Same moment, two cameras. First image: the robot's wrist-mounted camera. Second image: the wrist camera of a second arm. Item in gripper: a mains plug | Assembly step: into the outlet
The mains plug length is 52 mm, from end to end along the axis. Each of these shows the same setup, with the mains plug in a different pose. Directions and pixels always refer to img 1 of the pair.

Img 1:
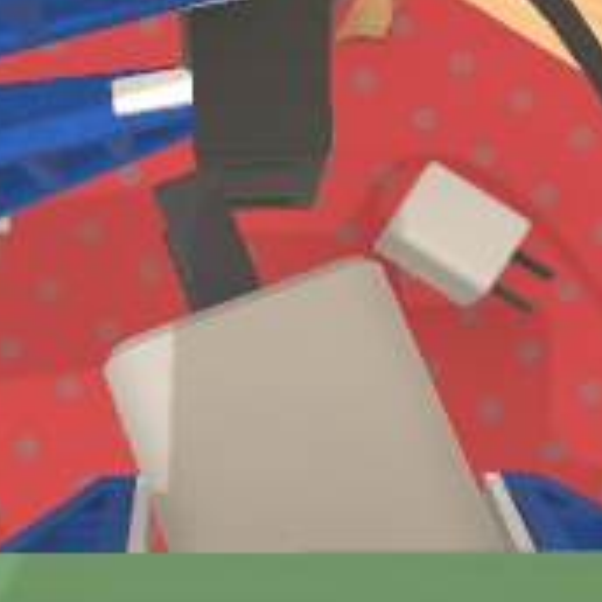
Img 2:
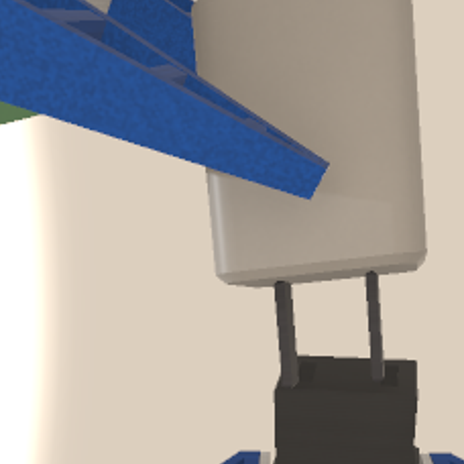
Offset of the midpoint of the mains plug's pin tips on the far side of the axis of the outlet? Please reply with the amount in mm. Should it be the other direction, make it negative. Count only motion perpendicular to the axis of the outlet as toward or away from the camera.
-1.4
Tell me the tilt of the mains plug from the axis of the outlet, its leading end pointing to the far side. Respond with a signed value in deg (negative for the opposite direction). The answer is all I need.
+7.4
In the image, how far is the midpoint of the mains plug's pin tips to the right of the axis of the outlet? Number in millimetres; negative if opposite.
-7.6
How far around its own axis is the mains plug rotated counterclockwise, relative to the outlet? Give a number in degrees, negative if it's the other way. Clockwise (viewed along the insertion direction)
0.0
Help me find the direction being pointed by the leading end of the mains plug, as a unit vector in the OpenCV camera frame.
[-0.33, -0.91, 0.24]

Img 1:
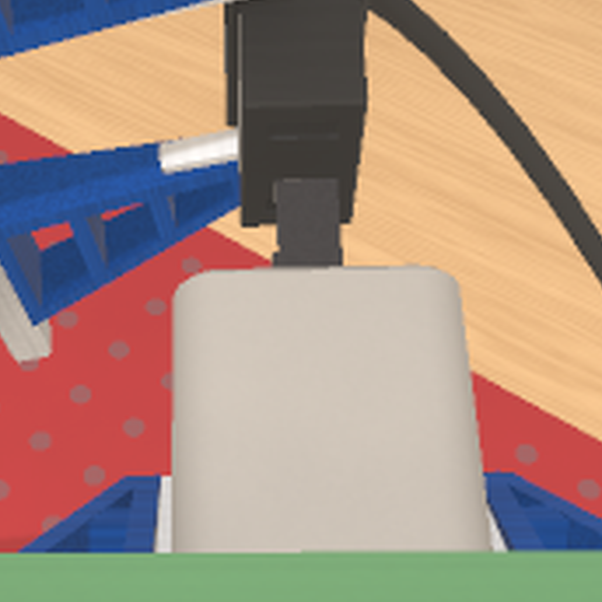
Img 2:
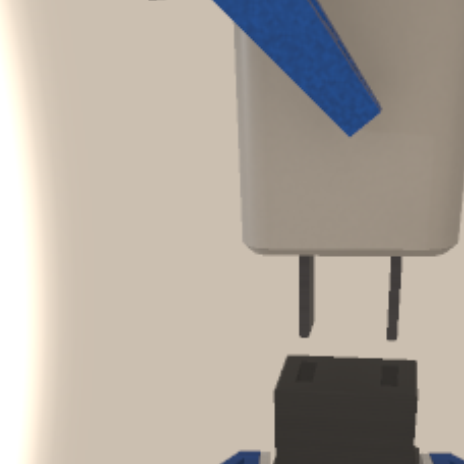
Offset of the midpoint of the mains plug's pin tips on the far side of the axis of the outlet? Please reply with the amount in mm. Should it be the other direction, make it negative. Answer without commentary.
0.0
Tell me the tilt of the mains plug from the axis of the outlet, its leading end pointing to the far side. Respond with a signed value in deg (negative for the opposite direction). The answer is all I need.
0.0
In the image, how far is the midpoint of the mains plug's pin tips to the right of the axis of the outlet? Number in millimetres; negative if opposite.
0.0
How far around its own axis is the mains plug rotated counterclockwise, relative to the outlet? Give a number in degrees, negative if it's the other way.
0.0
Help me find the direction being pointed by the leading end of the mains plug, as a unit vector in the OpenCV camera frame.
[0.03, -0.87, 0.48]

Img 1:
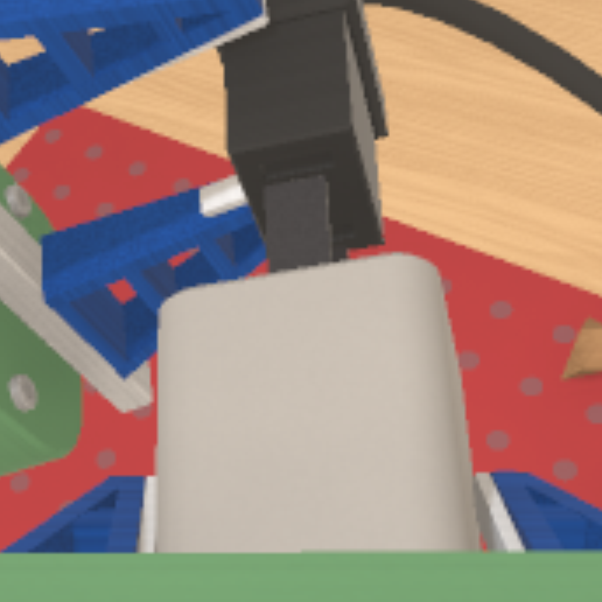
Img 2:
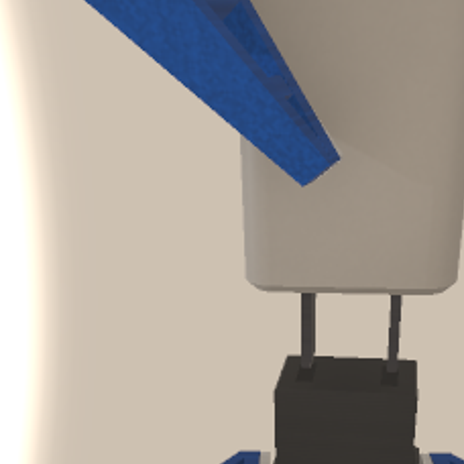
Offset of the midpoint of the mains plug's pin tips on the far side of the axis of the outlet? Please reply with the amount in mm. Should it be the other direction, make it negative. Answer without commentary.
+0.3
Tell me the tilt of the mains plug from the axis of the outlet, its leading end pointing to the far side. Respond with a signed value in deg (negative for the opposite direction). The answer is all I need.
0.0
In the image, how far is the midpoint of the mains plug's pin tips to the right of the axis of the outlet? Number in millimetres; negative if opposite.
-0.3
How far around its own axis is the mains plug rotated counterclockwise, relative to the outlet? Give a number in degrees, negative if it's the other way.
0.0
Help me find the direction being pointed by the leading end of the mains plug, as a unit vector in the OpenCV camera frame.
[0.02, -0.88, 0.48]

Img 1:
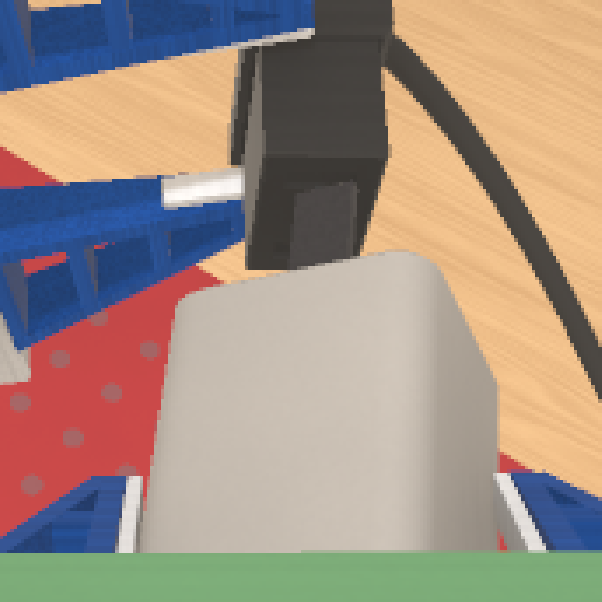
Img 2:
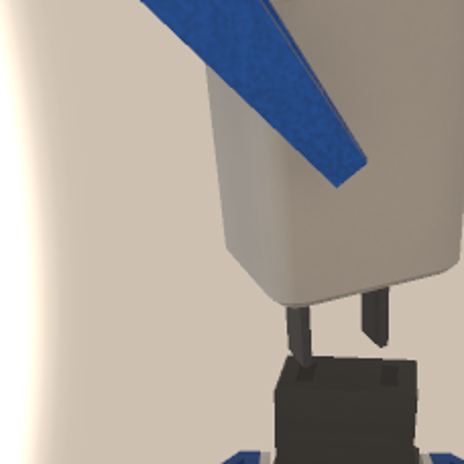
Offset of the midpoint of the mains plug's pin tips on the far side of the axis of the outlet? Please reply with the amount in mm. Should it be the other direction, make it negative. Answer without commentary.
-1.2
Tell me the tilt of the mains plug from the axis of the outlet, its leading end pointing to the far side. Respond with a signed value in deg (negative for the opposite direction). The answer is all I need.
+3.0
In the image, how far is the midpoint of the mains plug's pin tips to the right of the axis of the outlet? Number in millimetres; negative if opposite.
+3.7
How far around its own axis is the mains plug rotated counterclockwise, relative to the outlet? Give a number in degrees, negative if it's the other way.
+29.4
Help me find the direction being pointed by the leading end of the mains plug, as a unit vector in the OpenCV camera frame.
[0.15, -0.85, 0.51]

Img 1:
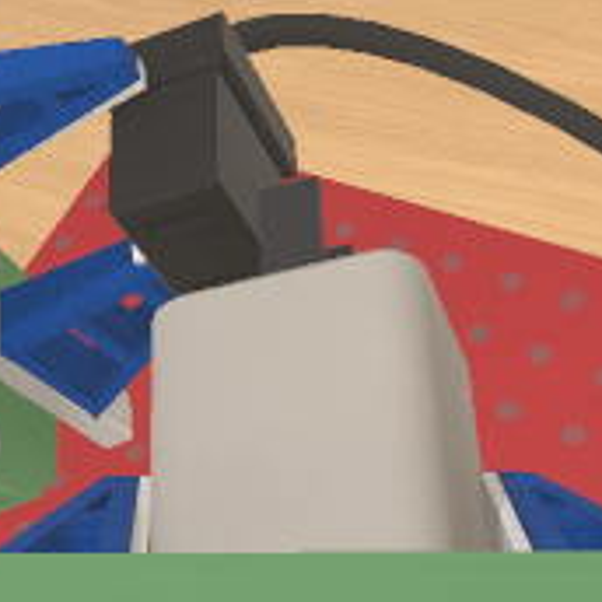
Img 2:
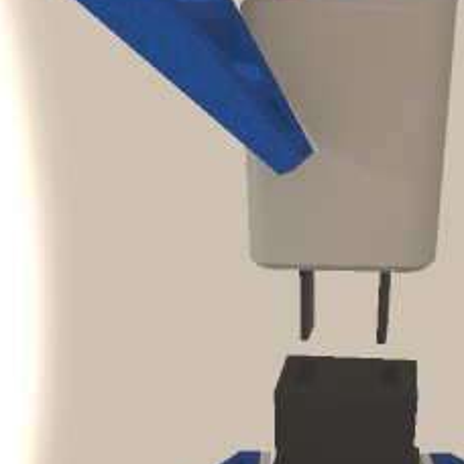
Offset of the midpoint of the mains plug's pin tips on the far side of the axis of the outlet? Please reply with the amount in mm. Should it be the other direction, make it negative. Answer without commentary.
-6.2
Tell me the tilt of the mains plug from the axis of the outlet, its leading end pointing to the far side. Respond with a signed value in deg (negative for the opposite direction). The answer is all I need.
0.0
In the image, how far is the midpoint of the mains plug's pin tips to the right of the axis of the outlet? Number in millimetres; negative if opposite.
+11.9
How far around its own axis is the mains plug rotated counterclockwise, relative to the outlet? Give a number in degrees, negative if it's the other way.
-1.9
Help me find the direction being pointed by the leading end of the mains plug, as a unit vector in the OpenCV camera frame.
[0.03, -0.87, 0.48]

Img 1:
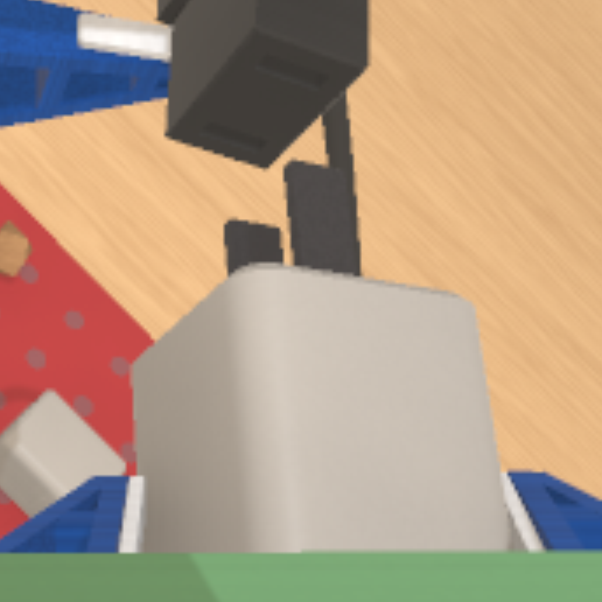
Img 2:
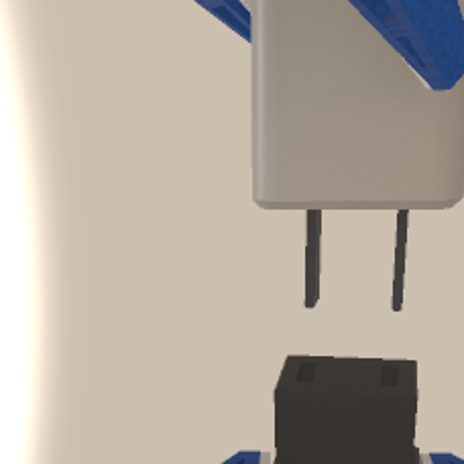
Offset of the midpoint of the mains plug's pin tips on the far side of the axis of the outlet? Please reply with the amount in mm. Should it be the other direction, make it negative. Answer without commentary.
+1.8
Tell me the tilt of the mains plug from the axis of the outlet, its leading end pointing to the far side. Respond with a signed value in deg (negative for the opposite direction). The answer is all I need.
-3.7
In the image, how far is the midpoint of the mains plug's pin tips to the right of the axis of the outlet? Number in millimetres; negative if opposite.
+2.3
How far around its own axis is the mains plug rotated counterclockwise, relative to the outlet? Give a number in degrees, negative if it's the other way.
-0.3
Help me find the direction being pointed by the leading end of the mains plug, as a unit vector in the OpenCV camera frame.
[-0.05, -0.94, 0.34]
